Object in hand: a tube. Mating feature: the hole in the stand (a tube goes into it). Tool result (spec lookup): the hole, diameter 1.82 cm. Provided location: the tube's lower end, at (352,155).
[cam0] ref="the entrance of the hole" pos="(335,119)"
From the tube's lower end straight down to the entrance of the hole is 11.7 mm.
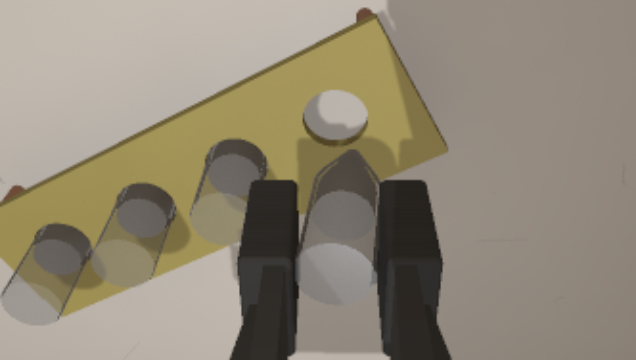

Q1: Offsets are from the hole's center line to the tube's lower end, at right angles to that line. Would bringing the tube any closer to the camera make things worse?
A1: No
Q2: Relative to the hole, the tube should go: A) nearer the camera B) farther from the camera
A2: A
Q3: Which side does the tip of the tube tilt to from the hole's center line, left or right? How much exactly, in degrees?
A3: 5° right
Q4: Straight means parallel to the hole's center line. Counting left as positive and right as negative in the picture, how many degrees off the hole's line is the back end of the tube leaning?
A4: 5°
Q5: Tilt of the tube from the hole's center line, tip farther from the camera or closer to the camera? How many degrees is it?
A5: 0°
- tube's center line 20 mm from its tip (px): (345,201)
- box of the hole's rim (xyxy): [302, 90, 368, 146]
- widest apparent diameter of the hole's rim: 65 px
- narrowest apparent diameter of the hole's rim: 56 px
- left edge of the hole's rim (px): (302,119)
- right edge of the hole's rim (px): (368,119)
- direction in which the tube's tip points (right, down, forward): [0.12, -0.52, 0.85]
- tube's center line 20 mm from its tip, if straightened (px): (353,201)
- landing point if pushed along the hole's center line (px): (352,132)
